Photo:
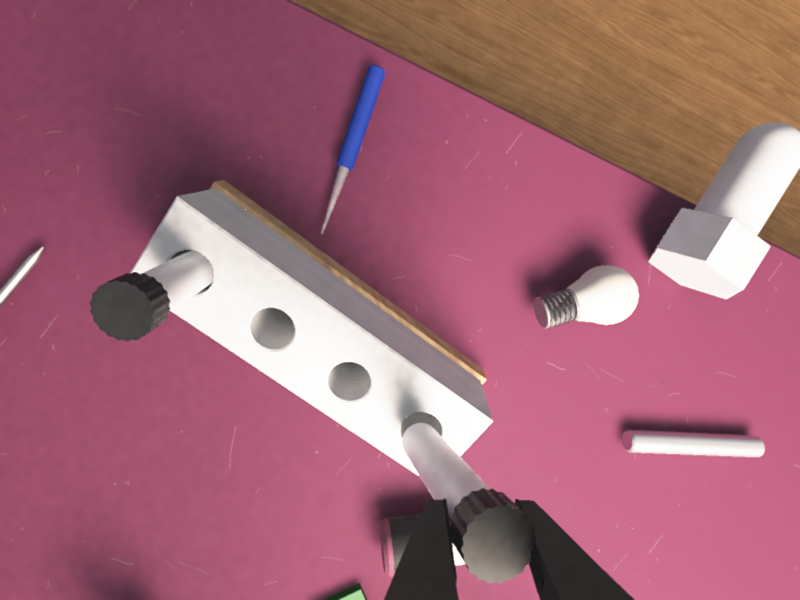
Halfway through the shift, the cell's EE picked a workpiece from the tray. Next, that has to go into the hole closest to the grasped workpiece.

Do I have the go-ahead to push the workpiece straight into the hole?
Not yet. Swing the workpiece's rear end 13° to the left and 16° away from the viewer, pivoting on its leading end. Then slide it straight in.
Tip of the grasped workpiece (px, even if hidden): x=419, y=440
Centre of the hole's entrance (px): x=421, y=431
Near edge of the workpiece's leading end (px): x=417, y=424
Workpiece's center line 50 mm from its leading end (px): x=455, y=487
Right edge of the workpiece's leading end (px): x=435, y=439
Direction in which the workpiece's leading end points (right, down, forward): [-0.19, -0.02, 0.98]
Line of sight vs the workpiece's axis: 21°
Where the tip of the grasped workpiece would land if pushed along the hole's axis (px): x=419, y=430
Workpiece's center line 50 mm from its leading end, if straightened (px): x=422, y=529
